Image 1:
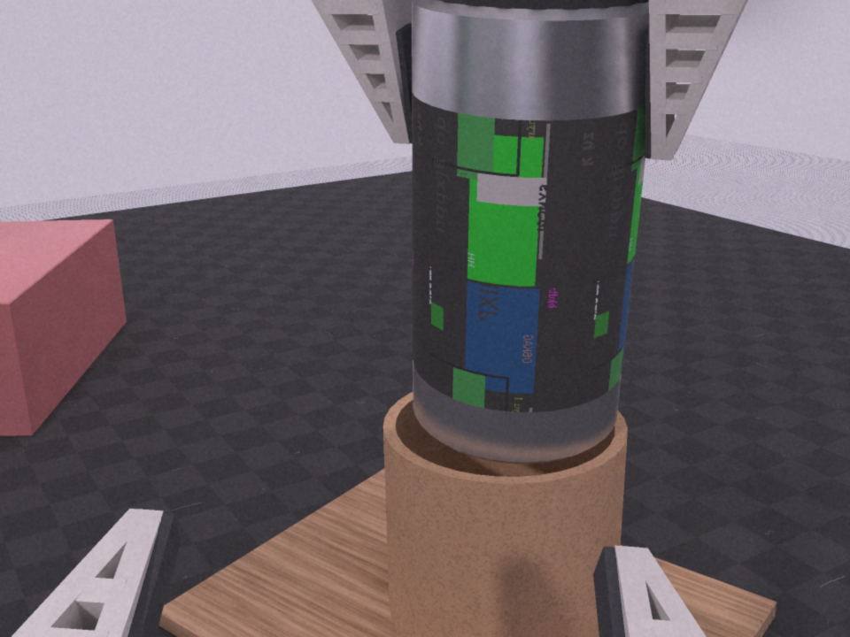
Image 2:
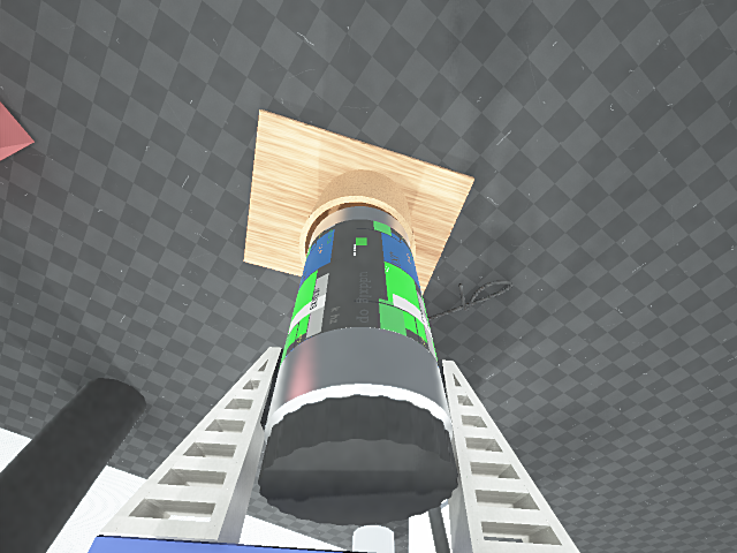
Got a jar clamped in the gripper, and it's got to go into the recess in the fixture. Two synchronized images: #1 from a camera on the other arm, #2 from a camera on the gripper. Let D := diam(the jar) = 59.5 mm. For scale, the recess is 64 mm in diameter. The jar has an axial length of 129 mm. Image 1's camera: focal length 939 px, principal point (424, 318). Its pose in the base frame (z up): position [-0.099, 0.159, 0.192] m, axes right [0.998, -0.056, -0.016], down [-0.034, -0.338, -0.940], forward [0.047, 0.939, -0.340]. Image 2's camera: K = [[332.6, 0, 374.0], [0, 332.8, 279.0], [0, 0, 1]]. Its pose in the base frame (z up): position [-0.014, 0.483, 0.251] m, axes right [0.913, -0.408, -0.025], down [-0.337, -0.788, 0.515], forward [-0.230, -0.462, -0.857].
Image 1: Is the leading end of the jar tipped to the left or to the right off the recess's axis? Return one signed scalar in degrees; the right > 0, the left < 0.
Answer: -1.7

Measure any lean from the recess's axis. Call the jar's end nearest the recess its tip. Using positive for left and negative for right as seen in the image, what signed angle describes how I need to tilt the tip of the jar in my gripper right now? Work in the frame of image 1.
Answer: -1.7°

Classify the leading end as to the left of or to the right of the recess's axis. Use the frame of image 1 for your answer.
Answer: right

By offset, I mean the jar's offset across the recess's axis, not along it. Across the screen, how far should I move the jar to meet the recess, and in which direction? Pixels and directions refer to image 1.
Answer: 3 mm to the left

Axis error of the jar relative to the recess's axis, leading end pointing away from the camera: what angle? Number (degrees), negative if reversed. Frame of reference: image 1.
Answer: 6.3

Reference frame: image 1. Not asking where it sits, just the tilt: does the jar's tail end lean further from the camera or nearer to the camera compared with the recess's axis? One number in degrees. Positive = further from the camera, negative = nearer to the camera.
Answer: -6.3

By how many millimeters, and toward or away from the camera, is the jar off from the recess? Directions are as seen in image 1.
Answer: 2 mm away from the camera.

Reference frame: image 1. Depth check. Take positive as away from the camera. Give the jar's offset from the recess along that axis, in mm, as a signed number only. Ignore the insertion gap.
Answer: +2
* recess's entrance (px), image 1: (504, 422)
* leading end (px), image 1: (513, 409)
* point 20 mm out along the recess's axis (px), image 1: (505, 359)
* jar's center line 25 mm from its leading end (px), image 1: (517, 333)
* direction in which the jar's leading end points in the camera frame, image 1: [0.00, 0.90, 0.44]
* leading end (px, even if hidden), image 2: (360, 251)
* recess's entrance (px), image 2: (357, 253)
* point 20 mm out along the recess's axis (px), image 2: (354, 269)
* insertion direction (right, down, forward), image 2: [0.03, -0.52, 0.86]
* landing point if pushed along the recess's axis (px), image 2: (360, 249)
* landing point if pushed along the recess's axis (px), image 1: (513, 419)
